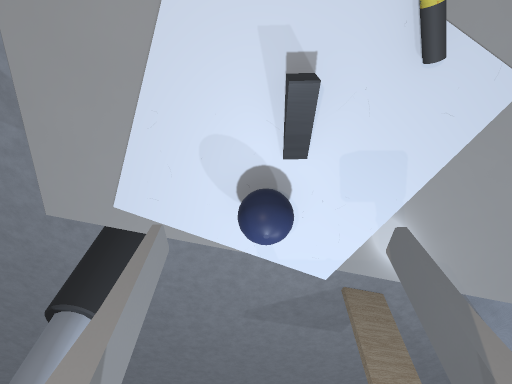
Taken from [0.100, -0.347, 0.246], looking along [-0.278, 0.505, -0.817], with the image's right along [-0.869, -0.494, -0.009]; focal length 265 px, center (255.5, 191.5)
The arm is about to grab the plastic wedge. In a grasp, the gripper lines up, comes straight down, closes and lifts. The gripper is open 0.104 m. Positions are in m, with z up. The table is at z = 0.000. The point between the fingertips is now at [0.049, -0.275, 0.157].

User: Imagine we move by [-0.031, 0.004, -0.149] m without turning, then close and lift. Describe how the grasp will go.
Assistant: It's held firmly, and lifts cleanly.

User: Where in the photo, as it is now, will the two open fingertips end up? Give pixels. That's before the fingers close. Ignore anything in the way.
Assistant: [239, 140] and [347, 141]

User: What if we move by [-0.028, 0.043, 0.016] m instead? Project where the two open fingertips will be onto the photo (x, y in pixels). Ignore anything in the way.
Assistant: [182, 328] and [380, 331]

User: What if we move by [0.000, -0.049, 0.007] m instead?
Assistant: [205, 163] and [505, 166]

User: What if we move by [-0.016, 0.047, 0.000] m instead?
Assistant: [166, 297] and [348, 300]

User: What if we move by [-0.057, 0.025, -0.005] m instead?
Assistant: [247, 292] and [425, 294]
